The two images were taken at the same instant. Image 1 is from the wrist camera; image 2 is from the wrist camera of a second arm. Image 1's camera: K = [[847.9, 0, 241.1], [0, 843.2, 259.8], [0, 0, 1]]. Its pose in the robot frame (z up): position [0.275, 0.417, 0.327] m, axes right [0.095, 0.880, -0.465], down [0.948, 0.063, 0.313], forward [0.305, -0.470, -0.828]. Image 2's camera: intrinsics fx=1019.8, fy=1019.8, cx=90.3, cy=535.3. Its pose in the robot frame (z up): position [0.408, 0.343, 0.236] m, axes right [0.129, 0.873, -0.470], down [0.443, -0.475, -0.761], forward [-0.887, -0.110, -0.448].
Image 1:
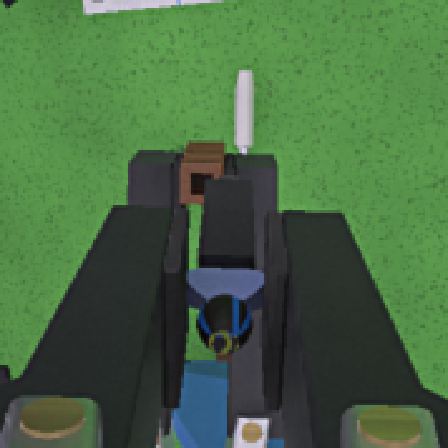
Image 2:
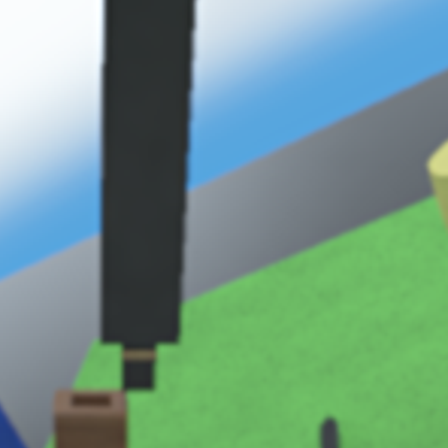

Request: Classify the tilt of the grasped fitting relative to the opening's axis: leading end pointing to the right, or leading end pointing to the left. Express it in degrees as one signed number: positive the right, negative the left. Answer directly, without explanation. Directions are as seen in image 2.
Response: 0

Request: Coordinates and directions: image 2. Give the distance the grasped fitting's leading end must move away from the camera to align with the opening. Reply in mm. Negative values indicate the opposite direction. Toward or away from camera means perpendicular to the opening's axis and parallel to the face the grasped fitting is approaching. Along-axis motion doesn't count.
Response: -1

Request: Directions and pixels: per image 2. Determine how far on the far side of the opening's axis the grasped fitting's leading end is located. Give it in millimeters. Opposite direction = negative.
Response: +1

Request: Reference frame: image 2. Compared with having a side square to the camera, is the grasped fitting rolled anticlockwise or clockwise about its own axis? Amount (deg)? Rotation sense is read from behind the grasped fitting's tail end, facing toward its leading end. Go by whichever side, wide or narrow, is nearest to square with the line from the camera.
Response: Can't tell exactly from this view: probably between 16 degrees clockwise and 26 degrees anticlockwise. I'd look again from closer, or from another side.

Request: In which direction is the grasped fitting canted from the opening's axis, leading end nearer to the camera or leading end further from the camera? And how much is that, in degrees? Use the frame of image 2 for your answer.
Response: further, 6 degrees

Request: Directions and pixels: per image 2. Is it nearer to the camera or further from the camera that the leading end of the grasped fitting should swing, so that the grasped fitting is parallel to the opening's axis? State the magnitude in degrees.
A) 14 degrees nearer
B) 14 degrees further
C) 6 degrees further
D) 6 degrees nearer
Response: D

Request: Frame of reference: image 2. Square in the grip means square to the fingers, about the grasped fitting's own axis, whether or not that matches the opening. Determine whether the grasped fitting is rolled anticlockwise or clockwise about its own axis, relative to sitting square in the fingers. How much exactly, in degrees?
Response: Unclear from this view: probably between 10 degrees clockwise and 22 degrees anticlockwise. A closer look or another angle would help.

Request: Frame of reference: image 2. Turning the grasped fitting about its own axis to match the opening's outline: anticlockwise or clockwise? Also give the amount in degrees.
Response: Can't tell exactly from this view: probably between 25 degrees clockwise and 6 degrees anticlockwise. I'd look again from closer, or from another side.
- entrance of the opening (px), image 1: [201, 184]
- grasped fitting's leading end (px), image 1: [228, 184]
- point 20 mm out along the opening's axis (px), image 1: [197, 212]
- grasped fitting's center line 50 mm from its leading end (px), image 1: [224, 311]
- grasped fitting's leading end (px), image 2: [137, 385]
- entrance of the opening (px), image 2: [90, 399]
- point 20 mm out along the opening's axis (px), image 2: [90, 198]
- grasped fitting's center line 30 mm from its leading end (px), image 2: [146, 68]
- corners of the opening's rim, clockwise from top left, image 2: [71, 393], [109, 393], [110, 406], [71, 406]
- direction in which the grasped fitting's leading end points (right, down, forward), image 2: [0.00, 0.85, 0.53]
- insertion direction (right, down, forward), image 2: [0.00, 0.89, 0.45]
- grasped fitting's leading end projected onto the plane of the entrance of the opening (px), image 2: [137, 398]
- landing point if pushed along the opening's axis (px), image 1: [228, 182]
